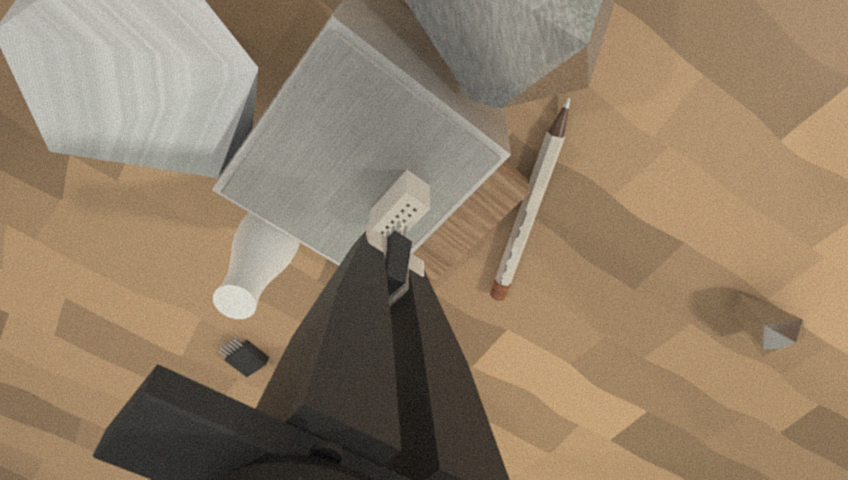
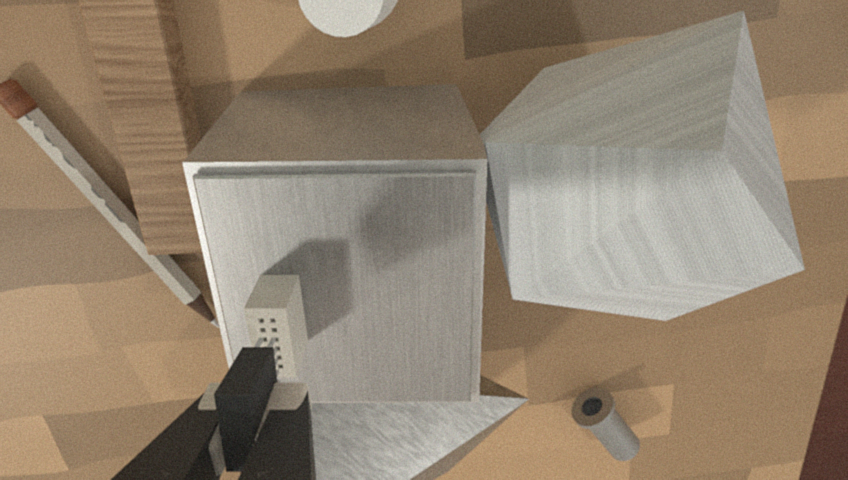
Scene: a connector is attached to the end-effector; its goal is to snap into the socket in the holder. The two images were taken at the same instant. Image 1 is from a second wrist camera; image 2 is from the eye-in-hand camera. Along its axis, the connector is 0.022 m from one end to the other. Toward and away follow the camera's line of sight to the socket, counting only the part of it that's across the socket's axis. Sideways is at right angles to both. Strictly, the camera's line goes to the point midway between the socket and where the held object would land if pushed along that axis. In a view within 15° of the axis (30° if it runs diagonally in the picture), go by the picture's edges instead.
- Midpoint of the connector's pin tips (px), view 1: (389, 236)
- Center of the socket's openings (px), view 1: (398, 221)
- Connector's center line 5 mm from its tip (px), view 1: (386, 248)
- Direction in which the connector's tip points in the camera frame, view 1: [0.09, -0.67, 0.73]
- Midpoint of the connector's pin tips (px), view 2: (270, 365)
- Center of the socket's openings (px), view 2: (271, 344)
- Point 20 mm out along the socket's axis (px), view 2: (245, 410)
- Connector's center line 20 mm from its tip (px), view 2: (240, 426)
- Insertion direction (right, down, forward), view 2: [0.02, -0.48, 0.88]
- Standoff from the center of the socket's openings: 0.0083 m
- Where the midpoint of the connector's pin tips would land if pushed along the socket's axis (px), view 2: (280, 340)
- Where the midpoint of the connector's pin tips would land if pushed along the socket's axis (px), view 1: (390, 220)

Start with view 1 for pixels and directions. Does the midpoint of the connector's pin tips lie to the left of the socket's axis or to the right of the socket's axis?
Left

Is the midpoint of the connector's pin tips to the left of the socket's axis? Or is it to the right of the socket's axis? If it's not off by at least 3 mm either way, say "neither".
neither

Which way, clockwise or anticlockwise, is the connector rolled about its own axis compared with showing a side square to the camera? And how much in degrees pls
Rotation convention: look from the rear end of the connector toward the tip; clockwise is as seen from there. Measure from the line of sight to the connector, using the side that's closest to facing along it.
Clockwise, 28 degrees

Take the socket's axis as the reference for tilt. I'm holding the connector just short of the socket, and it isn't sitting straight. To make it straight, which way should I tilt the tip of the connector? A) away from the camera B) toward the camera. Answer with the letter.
A

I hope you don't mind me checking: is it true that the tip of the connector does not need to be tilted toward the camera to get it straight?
Yes

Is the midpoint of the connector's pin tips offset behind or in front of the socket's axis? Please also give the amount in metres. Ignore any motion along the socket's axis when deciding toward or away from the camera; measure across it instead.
In front, 0.0004 m

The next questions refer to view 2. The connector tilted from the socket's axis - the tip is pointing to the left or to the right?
Right
